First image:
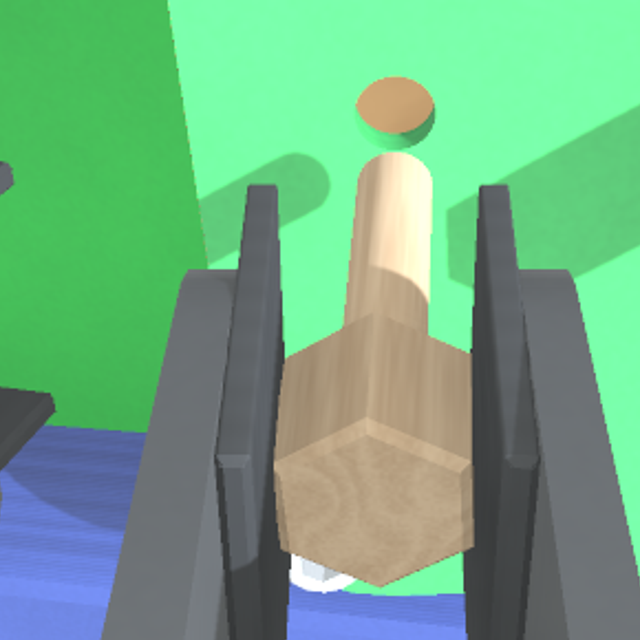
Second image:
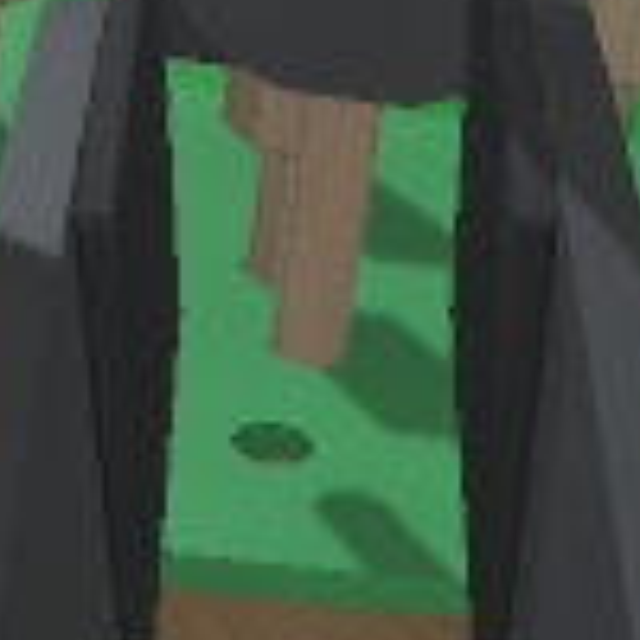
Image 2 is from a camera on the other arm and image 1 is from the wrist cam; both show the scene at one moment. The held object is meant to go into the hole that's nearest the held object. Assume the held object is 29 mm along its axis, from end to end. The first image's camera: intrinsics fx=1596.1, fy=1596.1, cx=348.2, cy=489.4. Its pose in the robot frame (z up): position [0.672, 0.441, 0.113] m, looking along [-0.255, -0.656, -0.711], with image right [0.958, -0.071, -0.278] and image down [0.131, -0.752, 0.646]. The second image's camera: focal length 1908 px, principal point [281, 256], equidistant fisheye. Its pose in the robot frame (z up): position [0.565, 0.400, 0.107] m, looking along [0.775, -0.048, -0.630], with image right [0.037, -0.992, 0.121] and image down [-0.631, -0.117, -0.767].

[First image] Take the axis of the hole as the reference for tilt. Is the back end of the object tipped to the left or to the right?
left
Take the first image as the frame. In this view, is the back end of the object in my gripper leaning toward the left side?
Yes
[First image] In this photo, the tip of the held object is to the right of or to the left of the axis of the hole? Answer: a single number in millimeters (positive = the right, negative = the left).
0
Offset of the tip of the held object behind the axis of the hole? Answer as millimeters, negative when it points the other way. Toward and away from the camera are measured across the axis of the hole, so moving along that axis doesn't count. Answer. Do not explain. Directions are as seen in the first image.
1
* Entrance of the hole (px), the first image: [395, 113]
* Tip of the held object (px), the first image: [394, 185]
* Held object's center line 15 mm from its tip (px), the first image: [385, 331]
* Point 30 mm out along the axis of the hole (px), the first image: [398, 412]
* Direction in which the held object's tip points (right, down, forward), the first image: [0.06, -0.66, 0.75]
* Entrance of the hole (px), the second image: [273, 443]
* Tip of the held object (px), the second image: [307, 347]
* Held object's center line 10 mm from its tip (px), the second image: [329, 192]
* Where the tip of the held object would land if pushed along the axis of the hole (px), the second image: [292, 446]
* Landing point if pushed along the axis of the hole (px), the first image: [394, 130]
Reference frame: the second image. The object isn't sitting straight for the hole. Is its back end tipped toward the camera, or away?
Toward
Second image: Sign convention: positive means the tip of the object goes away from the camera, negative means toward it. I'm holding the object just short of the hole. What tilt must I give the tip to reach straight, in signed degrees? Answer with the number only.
-2
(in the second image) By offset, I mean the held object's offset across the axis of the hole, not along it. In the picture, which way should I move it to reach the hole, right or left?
left
